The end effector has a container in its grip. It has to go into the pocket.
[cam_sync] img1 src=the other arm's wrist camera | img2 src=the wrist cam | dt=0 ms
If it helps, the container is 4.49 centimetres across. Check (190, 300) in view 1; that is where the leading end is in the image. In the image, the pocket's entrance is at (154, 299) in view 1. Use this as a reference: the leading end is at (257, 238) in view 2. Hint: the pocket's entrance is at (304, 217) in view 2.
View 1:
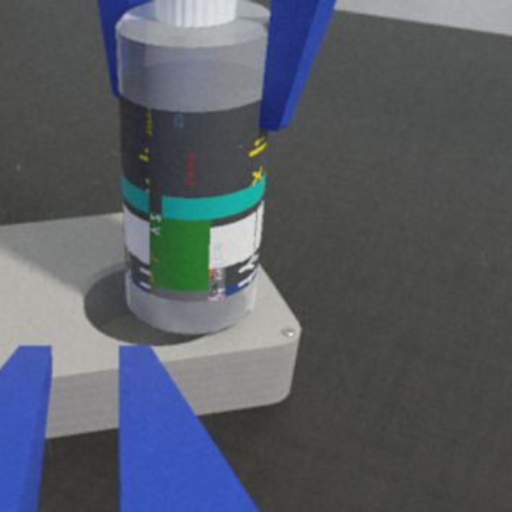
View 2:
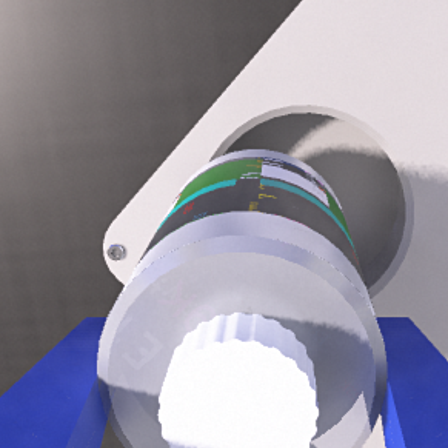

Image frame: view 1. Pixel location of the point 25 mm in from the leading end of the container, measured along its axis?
(191, 237)

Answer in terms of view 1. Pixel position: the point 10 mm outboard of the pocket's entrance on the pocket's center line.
(154, 275)

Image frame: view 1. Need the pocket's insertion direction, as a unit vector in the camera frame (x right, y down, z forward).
[0.00, 0.77, 0.64]

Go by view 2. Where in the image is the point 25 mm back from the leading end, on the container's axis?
(254, 264)

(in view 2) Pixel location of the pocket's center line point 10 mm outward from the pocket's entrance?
(303, 226)

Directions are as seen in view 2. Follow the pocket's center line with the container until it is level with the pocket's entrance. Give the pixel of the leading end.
(257, 237)

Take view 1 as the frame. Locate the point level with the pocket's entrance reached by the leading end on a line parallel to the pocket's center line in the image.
(190, 303)

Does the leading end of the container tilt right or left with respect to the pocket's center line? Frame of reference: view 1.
right

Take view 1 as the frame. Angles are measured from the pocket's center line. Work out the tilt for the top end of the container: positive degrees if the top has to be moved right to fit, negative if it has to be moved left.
+2°

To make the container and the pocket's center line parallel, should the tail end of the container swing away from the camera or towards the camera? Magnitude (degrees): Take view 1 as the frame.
1° towards

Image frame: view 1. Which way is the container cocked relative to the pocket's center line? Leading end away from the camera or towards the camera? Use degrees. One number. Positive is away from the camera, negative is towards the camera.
-1

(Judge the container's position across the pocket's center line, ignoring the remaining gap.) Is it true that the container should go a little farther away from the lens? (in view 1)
Yes

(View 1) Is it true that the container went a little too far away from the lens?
No
